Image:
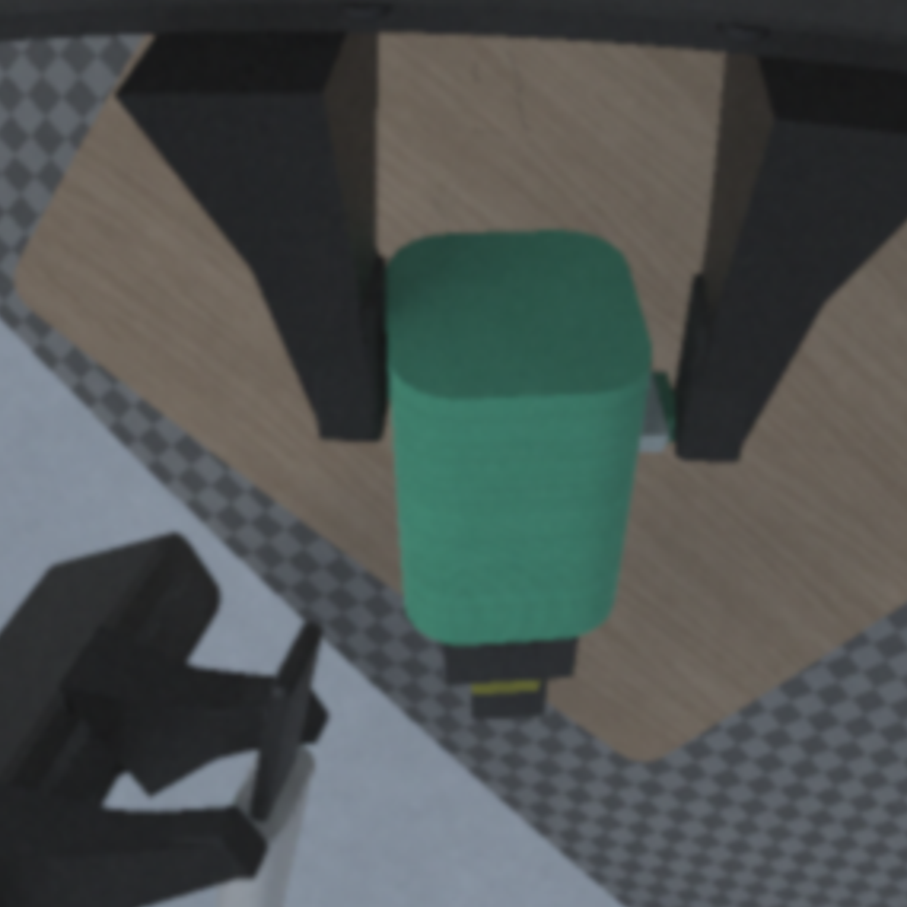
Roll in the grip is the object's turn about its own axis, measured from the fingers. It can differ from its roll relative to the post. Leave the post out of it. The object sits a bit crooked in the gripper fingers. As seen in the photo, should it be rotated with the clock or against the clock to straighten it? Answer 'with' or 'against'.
with

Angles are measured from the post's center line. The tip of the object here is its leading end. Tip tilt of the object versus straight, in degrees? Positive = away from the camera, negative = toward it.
+9°

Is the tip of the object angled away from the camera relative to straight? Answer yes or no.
yes

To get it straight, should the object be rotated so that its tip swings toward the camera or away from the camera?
Toward the camera

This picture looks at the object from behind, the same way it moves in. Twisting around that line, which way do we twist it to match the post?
Clockwise.

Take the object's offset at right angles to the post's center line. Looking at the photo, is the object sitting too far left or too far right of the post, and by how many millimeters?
Too far right, 31.3 mm

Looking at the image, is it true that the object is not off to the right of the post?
No

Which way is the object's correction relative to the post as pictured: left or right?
Left

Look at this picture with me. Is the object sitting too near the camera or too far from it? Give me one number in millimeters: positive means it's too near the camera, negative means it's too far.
-10.6 mm

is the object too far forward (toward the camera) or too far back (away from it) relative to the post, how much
too far back, 10.6 mm

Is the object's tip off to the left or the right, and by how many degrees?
The right, 12°
